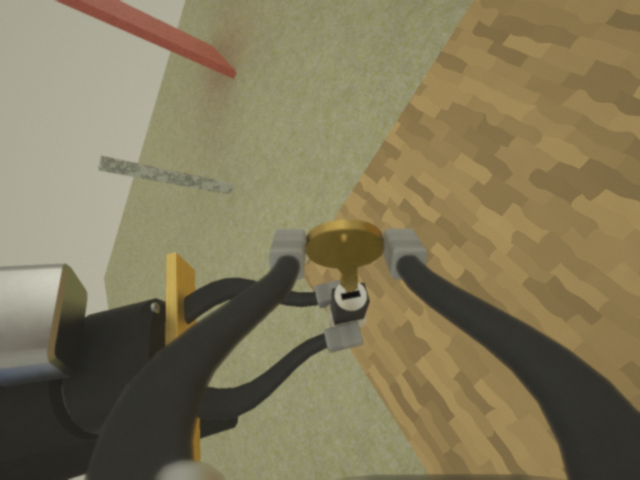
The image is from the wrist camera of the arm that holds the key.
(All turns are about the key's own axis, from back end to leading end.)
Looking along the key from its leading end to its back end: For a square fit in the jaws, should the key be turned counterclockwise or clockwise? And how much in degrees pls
0°
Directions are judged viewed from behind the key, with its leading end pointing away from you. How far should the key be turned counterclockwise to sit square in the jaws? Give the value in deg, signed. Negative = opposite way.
0
